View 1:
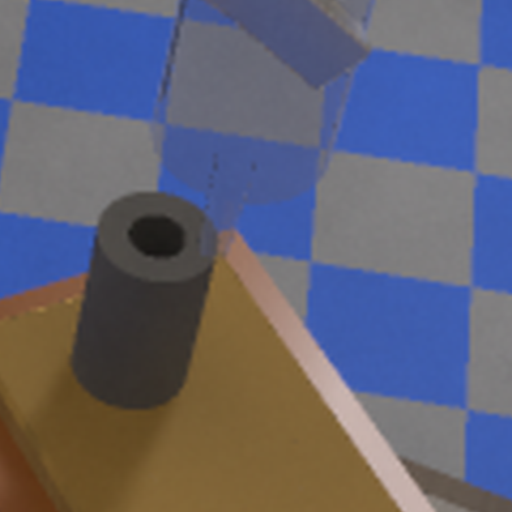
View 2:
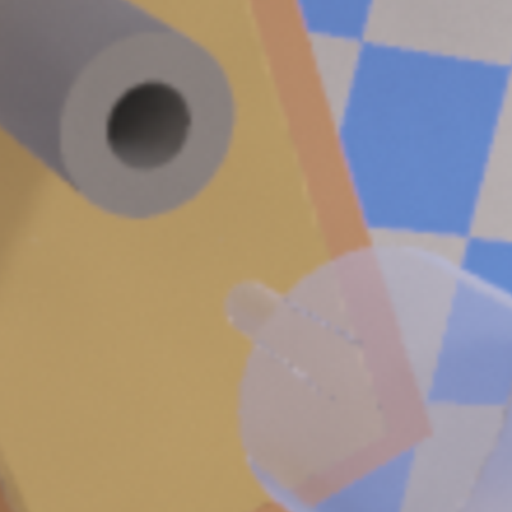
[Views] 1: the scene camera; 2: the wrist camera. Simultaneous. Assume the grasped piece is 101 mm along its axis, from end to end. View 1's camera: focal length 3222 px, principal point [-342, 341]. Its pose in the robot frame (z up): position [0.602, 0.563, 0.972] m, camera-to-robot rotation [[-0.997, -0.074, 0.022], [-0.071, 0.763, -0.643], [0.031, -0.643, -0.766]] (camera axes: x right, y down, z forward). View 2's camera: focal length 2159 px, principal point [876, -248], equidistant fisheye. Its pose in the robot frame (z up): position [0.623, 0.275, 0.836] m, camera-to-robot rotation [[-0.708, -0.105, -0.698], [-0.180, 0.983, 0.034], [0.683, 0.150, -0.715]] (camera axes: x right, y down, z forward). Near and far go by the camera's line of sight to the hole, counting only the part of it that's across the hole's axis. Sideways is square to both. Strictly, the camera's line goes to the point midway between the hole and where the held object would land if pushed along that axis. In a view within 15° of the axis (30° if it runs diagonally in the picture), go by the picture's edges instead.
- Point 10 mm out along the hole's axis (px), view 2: [210, 169]
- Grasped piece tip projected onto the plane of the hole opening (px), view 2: [186, 257]
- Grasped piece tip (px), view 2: [246, 304]
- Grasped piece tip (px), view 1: [213, 247]
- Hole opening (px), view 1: [157, 236]
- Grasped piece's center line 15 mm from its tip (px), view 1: [238, 149]
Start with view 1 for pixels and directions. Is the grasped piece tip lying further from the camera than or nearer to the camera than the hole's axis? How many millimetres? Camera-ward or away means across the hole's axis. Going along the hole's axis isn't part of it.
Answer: 8.9 mm nearer
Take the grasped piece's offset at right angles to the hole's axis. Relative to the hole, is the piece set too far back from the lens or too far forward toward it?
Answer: Too far forward toward the lens, 8.9 mm.
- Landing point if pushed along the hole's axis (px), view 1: [199, 305]
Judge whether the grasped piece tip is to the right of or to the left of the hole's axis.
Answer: Right
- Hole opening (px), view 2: [148, 126]
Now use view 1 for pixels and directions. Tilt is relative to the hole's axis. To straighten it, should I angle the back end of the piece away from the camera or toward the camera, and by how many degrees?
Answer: Toward the camera, 2 degrees
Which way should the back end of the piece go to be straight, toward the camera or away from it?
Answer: Toward the camera, by 2°.
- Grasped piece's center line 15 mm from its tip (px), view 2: [358, 379]
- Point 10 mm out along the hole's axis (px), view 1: [171, 176]
